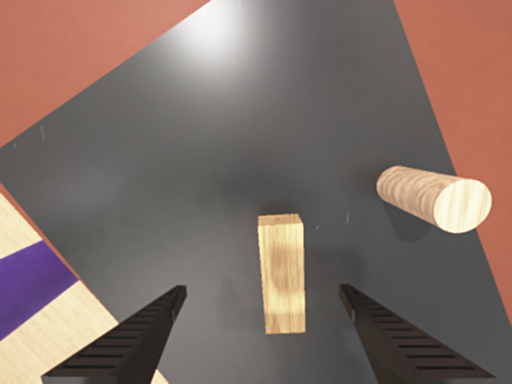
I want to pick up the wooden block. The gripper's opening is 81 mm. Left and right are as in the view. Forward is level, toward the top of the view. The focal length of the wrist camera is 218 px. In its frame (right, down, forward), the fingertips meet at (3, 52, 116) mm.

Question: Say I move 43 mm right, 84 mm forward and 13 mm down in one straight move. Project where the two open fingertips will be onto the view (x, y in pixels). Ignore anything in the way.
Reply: (268, 128) and (432, 125)

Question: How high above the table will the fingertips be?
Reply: 50 mm

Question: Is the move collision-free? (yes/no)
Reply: yes
